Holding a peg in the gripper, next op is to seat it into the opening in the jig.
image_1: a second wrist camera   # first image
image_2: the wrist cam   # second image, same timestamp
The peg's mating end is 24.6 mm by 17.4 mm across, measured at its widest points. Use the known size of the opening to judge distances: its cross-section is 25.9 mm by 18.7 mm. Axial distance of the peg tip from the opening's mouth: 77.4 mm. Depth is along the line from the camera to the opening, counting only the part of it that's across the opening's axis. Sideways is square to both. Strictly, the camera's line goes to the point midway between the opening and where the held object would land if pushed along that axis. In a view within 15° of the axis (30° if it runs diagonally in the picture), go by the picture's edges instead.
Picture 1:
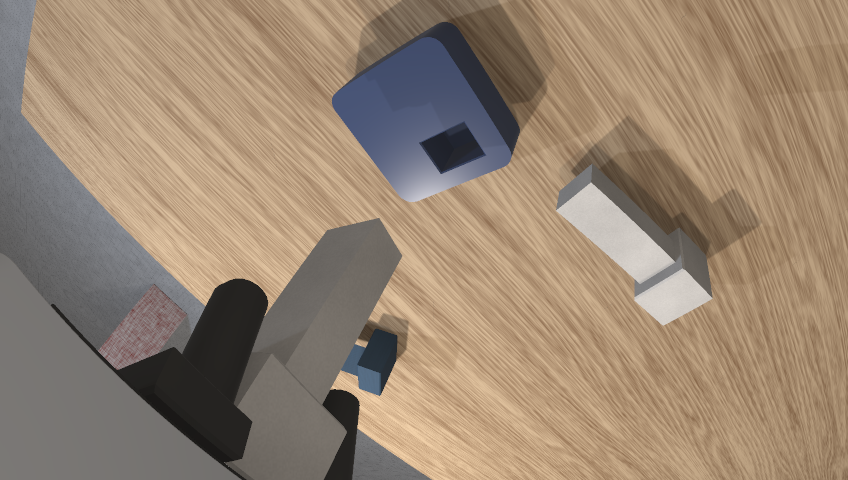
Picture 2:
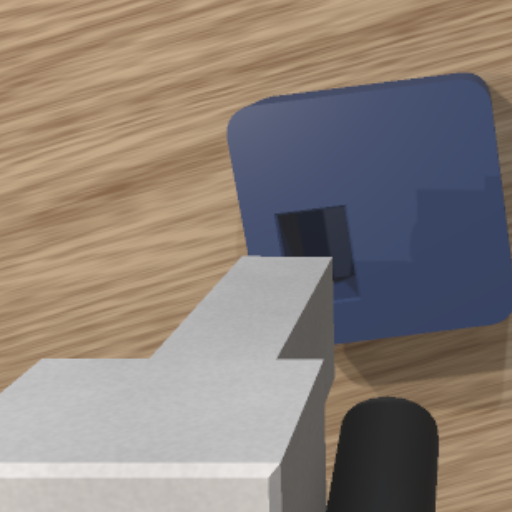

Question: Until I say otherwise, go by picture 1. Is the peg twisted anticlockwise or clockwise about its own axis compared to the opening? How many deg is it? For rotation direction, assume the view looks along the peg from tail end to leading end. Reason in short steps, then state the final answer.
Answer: Across its leading end, its midline runs from (352, 224) to (375, 260)
Matched to the opening, that would run from (349, 224) to (377, 259)
So it's rolled about 8° clockwise
Answer: 8 deg clockwise

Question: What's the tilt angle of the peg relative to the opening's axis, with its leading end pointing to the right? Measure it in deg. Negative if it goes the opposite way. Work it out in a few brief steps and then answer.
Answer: Leading end at (364, 242)
50 mm back along its center line: (297, 348)
If it were straight, that would be at (298, 349)
The difference has a component of 1.9 px to the left
At about 3.33 px/mm, that's 1.9 / 3.33 = 0.6 mm
Its tail end leans asin(0.6 / 50) = 1° that way, so its leading end points to the right
Answer: 1

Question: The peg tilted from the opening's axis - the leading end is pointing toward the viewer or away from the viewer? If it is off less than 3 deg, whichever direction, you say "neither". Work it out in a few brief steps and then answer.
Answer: Leading end at (364, 242)
50 mm back along its center line: (297, 348)
If it were straight, that would be at (298, 349)
The difference has a component of 0.4 px toward the viewer
At about 1.45 px/mm, that's 0.4 / 1.45 = 0.3 mm
Its tail end leans asin(0.3 / 50) = 0° that way
Answer: neither

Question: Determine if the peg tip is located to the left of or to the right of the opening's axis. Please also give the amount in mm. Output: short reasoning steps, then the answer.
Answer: Leading end at (364, 242), opening at (452, 148)
Gap along the axis ≈ 77.4 mm
Pushed straight in, it lands at (429, 140)
Its miss has a component of 24.0 px to the left
Scale that way ≈ 2.08 px/mm
Offset = 24.0 / 2.08 = 11.5 mm
Answer: 11.5 mm left
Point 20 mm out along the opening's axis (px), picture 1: (440, 170)
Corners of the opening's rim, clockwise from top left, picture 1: (420, 143), (463, 122), (484, 154), (441, 172)
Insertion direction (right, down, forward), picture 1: [0.32, -0.64, 0.70]
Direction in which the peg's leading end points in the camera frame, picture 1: [0.32, -0.63, 0.71]
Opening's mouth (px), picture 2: (318, 257)
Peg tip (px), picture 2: (289, 317)
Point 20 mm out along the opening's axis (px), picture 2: (304, 277)
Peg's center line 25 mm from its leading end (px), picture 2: (261, 365)
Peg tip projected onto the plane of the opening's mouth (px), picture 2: (345, 225)
